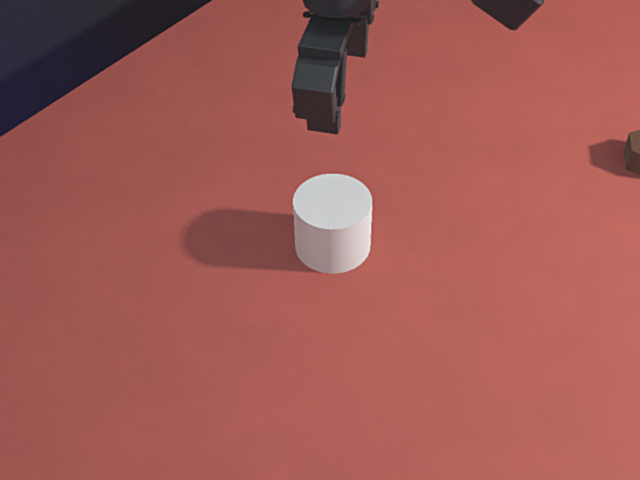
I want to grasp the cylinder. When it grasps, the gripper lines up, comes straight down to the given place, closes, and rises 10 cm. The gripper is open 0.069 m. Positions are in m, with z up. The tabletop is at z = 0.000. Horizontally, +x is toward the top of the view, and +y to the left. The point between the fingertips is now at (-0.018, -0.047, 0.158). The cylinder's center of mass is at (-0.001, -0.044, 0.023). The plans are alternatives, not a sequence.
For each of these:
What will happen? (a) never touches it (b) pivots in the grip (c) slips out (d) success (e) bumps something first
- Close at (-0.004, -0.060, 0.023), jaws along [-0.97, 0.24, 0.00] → d
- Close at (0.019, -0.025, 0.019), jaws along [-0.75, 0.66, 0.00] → c
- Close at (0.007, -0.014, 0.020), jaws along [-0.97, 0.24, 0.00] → c
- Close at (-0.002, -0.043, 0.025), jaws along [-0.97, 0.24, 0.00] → d
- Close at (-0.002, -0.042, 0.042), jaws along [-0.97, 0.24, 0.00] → d
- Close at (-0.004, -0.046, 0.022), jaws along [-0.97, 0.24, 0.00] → d
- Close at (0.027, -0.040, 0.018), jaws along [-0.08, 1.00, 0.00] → c
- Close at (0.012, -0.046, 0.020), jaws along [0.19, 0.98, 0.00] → d
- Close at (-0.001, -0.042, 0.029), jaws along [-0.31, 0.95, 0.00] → d
